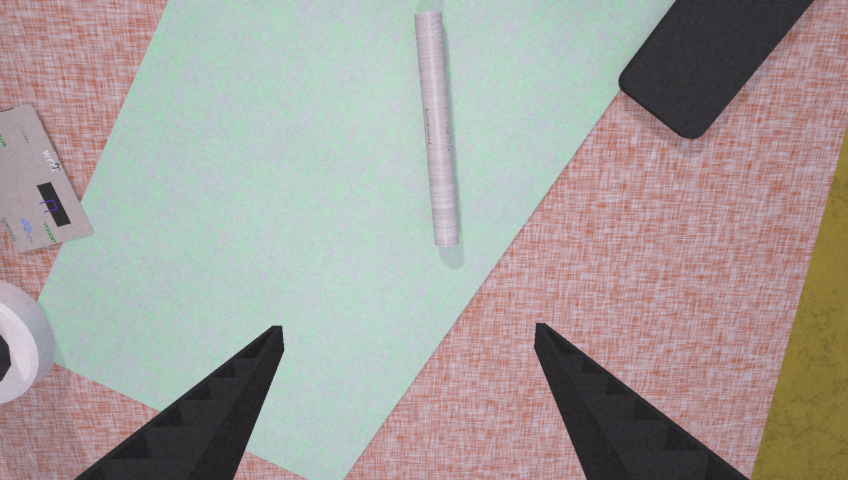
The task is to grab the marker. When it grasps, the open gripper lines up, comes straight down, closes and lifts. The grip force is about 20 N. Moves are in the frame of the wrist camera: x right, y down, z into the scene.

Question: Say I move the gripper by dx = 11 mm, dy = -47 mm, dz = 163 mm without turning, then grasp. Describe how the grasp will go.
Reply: It's held firmly, and lifts cleanly.

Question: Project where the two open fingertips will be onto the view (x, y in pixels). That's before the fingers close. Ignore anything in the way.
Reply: (370, 216) and (496, 216)

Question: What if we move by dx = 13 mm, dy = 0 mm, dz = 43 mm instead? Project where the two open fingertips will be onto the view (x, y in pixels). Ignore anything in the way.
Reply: (344, 317) and (543, 316)

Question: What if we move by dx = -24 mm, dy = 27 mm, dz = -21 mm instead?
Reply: (178, 446) and (467, 442)
